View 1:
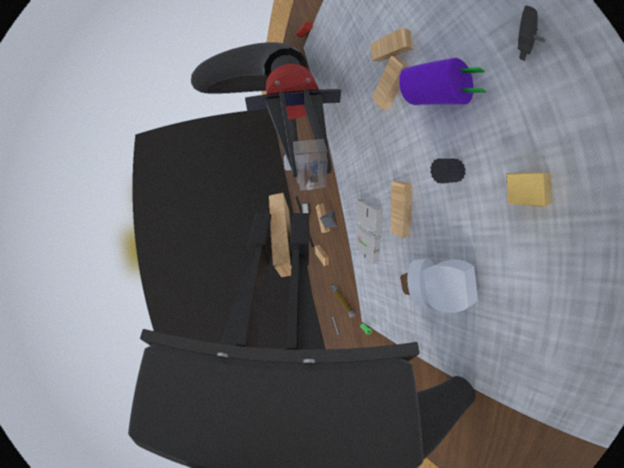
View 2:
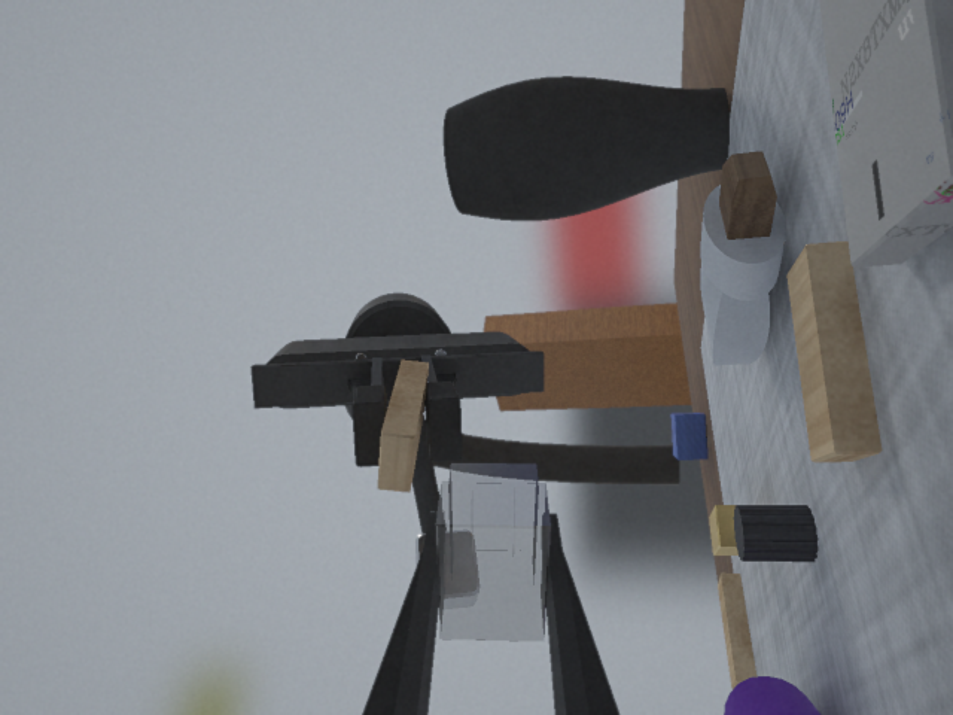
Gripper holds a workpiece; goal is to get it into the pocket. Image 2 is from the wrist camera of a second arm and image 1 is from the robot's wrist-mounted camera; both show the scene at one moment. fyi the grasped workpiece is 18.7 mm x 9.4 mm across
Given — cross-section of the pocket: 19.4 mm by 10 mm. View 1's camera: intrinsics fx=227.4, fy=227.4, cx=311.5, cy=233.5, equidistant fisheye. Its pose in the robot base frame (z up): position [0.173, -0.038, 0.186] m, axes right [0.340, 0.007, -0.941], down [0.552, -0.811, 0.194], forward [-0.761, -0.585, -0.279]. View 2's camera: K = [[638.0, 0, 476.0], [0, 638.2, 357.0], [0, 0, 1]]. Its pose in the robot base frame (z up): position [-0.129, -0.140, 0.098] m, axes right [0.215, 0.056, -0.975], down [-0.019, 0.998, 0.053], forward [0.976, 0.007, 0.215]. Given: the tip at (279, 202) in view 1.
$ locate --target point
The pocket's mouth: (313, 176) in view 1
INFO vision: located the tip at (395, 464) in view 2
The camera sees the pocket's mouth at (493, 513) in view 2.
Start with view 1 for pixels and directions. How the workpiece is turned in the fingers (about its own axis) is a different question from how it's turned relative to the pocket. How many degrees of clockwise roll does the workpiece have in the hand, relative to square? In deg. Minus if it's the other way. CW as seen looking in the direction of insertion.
-6

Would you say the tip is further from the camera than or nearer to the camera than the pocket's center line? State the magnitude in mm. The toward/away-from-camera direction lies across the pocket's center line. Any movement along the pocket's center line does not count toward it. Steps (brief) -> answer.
Tip at (279, 202), pocket at (313, 176)
Gap along the axis ≈ 20.6 mm
Pushed straight in, it lands at (276, 180)
Its miss has a component of 2.0 px nearer to the camera
Scale that way ≈ 0.91 px/mm
Offset = 2.0 / 0.91 = 2.2 mm
Final answer: nearer, 2.2 mm

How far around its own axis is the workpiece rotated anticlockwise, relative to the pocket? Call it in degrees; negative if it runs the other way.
7

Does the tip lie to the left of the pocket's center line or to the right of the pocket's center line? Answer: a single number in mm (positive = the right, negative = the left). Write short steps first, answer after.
Tip at (279, 202), pocket at (313, 176)
Gap along the axis ≈ 20.6 mm
Pushed straight in, it lands at (276, 180)
Its miss has a component of 36.6 px to the left
Scale that way ≈ 1.36 px/mm
Offset = 36.6 / 1.36 = 26.9 mm
Final answer: -26.9

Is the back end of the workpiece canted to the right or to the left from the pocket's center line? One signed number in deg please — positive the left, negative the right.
1

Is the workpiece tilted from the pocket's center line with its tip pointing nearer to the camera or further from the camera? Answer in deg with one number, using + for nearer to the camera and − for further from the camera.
-2

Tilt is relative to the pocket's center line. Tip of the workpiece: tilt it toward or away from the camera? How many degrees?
Toward, 2°
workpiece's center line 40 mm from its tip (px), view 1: (283, 255)
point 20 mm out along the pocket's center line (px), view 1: (318, 197)
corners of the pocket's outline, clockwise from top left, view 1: (306, 167), (320, 166), (319, 184), (306, 185)
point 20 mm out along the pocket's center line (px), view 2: (493, 466)
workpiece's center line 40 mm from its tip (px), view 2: (410, 397)
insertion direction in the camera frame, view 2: [-0.03, 0.43, -0.90]
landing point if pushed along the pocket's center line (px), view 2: (383, 512)
